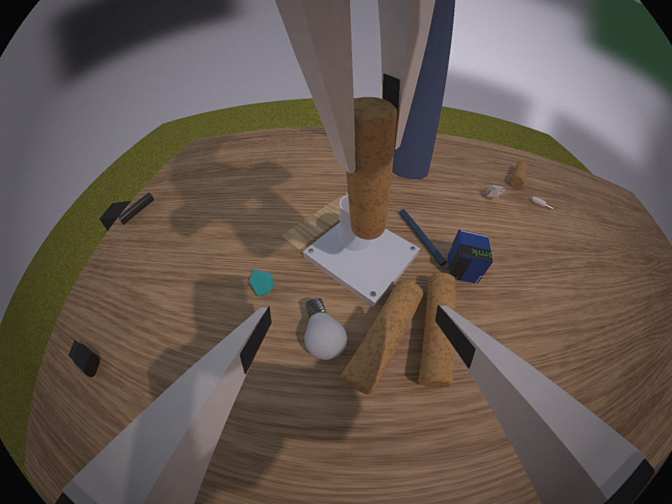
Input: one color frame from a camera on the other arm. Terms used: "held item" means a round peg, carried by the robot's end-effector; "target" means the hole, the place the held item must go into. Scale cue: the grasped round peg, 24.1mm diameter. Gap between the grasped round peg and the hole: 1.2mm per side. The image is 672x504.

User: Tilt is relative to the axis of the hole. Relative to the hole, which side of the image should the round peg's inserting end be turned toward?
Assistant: Left
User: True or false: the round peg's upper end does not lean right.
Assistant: true
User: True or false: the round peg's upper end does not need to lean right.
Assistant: false
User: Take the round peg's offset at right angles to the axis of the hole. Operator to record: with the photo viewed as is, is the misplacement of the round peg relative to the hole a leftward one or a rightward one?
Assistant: Rightward
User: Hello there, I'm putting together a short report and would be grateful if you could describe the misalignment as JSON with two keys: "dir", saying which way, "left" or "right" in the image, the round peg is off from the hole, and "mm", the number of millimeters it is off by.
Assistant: {"dir": "right", "mm": 9.5}
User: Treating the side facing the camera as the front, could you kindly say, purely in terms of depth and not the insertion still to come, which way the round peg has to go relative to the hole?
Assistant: Toward the back
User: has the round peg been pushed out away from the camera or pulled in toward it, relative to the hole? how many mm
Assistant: pulled in toward the camera, 36.9 mm
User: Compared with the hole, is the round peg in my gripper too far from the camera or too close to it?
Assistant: It's too close to the camera.
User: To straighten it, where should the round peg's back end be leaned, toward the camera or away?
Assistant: It should be leaned away from the camera.
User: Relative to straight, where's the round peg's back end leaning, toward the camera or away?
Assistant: It's leaning toward the camera.
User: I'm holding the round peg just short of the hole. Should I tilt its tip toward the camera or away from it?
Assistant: Toward the camera.
